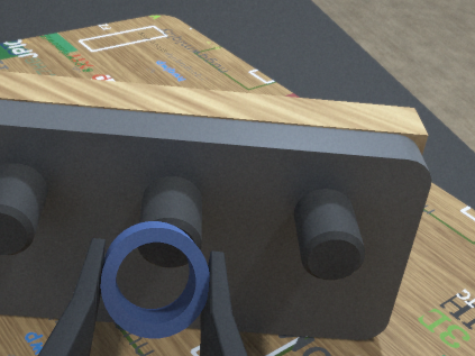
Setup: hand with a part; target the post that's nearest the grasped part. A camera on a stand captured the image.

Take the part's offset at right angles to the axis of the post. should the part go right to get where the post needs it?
yes

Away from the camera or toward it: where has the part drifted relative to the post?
Away from it

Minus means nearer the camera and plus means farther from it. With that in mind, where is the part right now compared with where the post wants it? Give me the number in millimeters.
+0.9 mm

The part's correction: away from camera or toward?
Toward the camera.

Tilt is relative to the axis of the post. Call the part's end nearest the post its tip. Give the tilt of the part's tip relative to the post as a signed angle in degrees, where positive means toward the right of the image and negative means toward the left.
-4°

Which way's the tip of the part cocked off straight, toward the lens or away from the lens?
Away

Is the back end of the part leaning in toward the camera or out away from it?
toward
